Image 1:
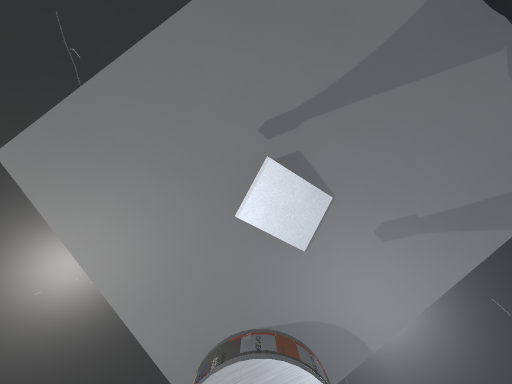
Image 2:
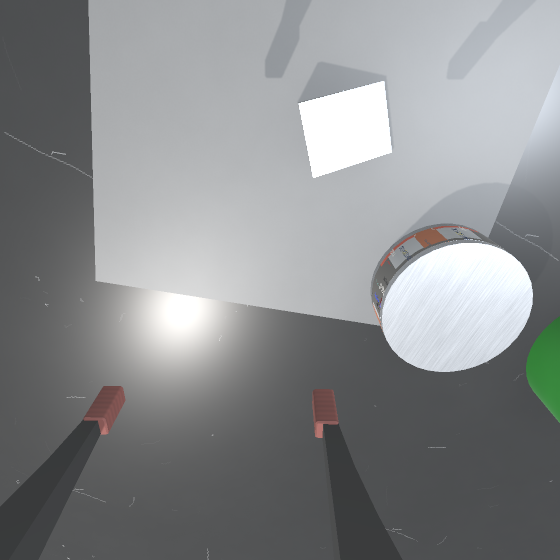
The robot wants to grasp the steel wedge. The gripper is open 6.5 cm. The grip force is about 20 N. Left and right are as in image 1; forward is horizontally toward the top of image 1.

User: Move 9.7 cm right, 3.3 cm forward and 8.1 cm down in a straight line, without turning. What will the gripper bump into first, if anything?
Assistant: Nothing
